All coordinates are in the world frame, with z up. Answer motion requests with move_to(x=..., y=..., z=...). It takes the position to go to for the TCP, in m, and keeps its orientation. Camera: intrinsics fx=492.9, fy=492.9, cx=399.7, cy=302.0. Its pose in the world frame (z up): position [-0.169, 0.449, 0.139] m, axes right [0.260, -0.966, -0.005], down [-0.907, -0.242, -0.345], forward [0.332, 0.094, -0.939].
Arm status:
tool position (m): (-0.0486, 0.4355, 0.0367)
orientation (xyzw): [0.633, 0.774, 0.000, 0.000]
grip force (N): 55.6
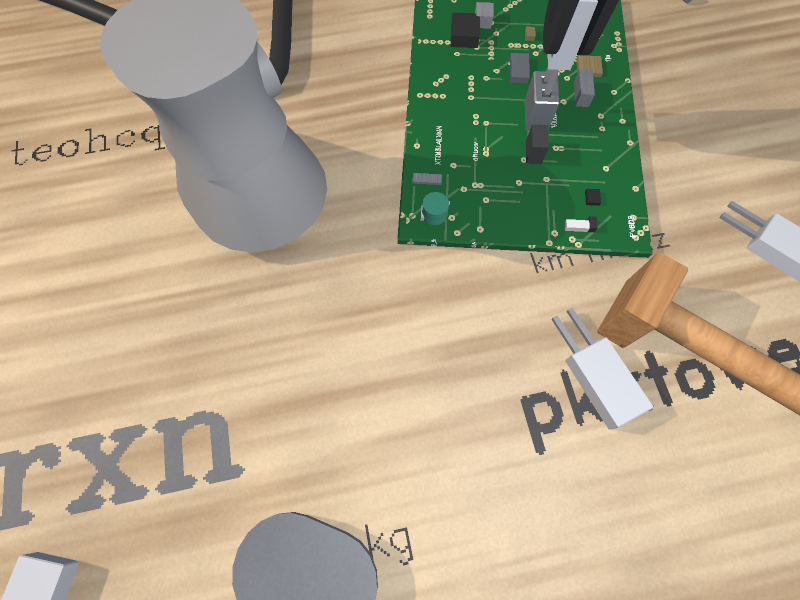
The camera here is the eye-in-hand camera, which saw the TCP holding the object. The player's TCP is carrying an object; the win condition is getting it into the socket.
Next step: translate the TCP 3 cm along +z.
move_to(x=-0.0486, y=0.4355, z=0.0667)
